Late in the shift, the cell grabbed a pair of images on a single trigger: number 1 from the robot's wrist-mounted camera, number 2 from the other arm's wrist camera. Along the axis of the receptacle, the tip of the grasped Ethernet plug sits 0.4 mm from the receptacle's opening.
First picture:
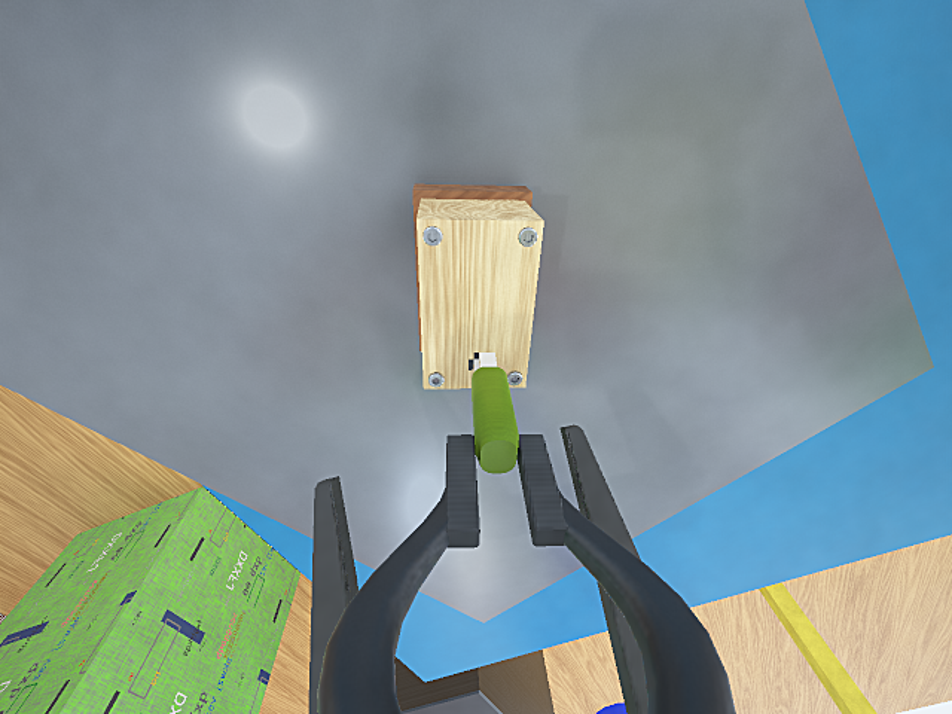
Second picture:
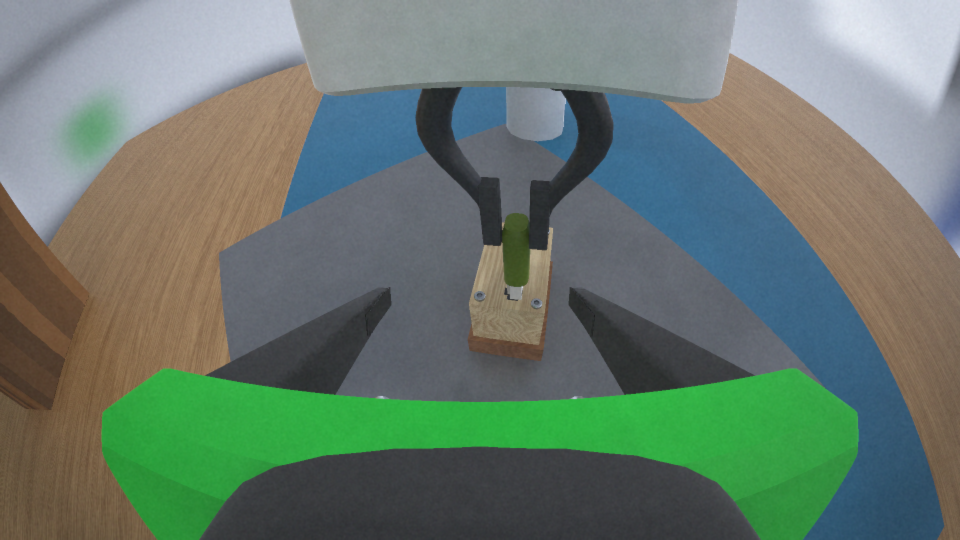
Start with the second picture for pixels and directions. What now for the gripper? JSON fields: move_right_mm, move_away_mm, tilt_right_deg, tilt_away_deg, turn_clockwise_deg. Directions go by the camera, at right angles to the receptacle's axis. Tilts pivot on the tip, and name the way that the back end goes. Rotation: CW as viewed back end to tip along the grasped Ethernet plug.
{"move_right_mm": -2.0, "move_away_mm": -0.1, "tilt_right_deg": 2, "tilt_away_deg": -1, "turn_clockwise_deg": 0}
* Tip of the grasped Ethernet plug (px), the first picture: (486, 364)
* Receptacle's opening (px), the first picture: (481, 364)
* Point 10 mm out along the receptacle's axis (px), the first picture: (484, 377)
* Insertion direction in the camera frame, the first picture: [-0.08, -0.51, 0.86]
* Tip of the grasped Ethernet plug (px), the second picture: (517, 291)
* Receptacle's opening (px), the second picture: (513, 292)
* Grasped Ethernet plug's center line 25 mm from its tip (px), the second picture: (516, 264)
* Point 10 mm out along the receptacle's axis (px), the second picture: (514, 282)
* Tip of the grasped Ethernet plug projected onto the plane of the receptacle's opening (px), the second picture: (517, 292)
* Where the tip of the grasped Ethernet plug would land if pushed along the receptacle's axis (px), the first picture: (486, 363)
